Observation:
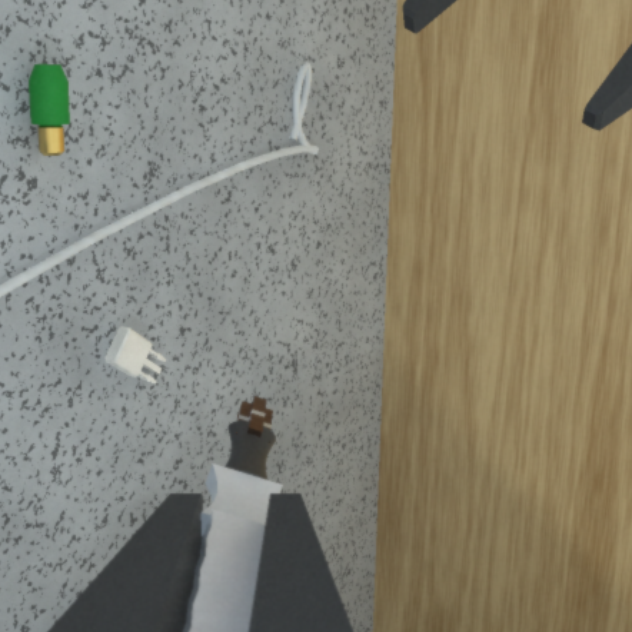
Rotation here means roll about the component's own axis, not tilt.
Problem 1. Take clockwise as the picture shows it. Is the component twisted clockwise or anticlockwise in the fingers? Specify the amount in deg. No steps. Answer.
Clockwise, 19°

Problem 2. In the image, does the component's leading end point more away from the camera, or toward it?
Away
